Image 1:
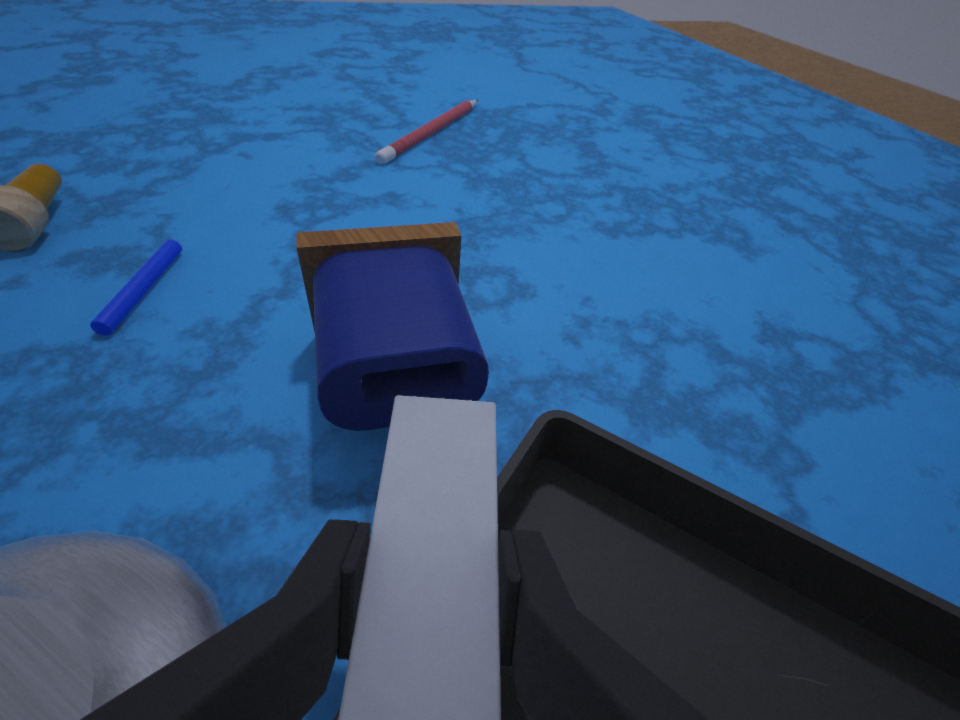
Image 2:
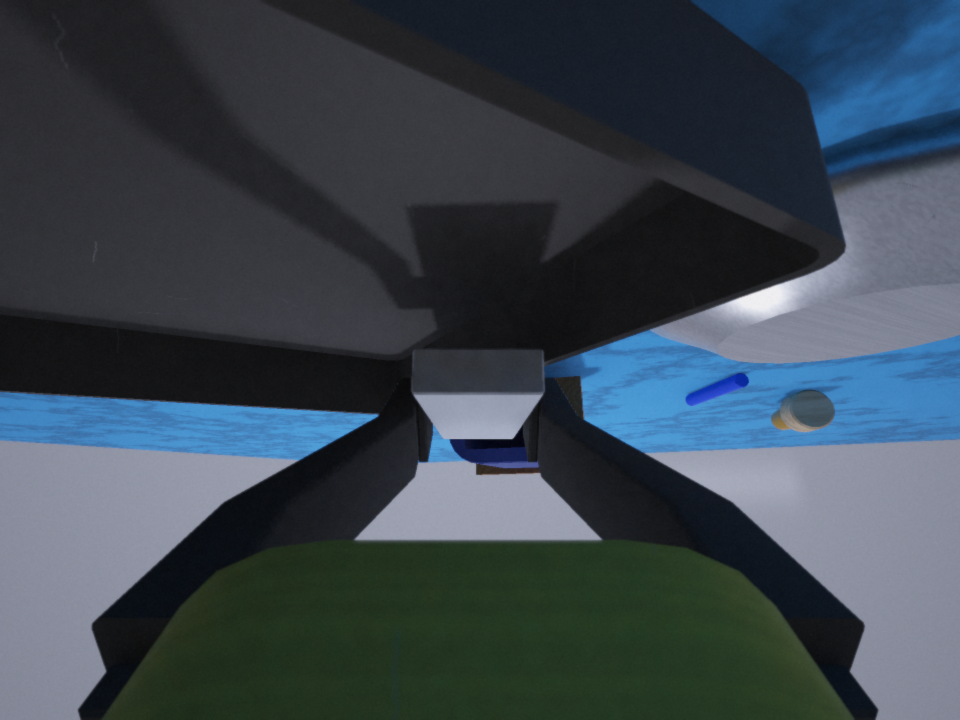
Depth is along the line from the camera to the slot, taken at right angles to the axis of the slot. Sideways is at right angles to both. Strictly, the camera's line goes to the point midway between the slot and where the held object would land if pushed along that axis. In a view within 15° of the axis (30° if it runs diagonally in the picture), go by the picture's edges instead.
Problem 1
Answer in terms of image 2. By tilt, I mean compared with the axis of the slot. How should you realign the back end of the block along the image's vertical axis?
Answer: Tilt it down

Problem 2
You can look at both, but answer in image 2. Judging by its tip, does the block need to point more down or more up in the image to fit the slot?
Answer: up

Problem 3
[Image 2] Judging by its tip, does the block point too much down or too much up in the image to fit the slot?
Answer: down

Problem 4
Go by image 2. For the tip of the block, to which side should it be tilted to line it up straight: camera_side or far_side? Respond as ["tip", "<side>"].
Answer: ["tip", "camera_side"]

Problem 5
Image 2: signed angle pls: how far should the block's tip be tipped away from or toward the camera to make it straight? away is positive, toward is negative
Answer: -14°

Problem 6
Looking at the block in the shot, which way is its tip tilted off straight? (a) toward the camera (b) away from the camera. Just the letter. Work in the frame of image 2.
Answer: b

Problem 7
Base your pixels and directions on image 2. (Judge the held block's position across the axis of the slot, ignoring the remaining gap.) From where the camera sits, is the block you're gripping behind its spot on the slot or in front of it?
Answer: Behind

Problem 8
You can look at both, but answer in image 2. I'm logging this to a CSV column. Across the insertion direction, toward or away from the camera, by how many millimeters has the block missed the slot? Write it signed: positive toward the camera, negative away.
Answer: -6.0
